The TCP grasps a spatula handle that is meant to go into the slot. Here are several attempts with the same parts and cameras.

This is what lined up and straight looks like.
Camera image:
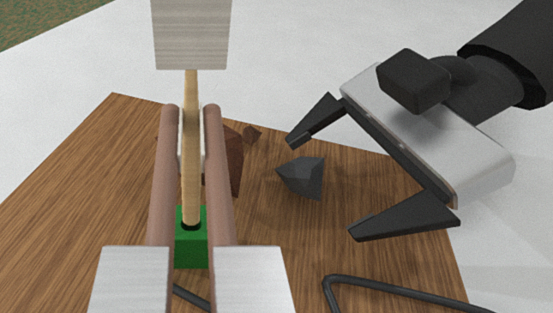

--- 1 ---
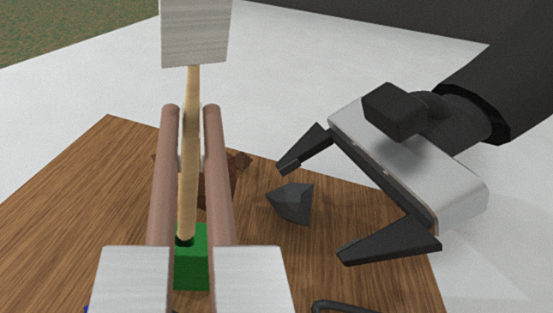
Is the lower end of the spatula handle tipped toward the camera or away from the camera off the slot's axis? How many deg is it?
Away, 0.2°
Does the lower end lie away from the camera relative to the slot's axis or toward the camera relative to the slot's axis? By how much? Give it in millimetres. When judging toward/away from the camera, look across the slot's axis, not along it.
Toward, 5.8 mm

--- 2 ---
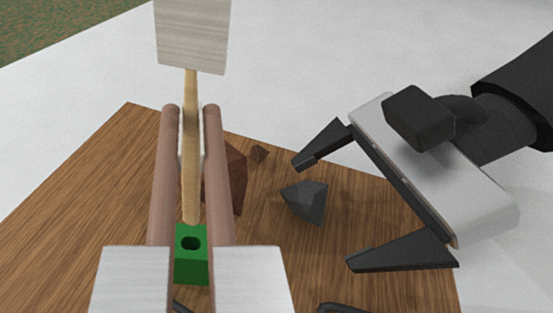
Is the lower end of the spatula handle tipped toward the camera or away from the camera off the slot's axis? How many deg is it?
0.0°
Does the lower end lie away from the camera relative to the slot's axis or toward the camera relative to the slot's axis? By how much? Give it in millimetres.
Away, 4.0 mm

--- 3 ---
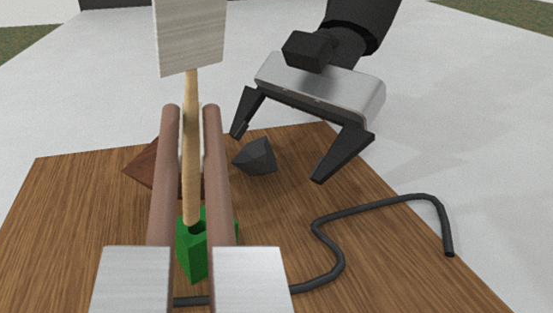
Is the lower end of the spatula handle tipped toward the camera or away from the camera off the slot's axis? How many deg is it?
Away, 8.5°
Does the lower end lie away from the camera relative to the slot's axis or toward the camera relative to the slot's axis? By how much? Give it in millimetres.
Toward, 2.0 mm

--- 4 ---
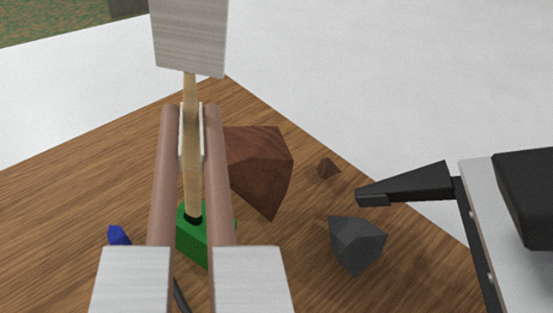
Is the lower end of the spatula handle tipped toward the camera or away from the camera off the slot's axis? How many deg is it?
Away, 0.8°
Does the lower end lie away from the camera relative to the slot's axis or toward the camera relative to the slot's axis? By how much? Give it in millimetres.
Away, 1.0 mm

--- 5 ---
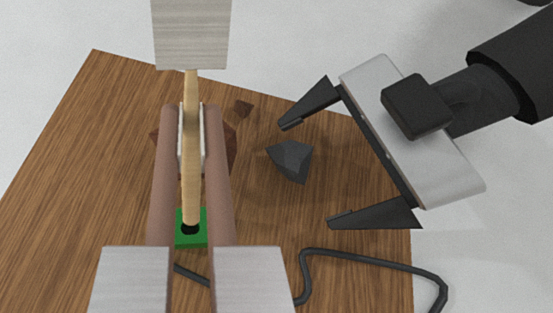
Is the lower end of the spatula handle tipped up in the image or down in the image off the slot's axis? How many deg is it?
Down, 21.9°
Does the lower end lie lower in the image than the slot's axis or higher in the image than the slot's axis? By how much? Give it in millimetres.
Lower, 0.6 mm
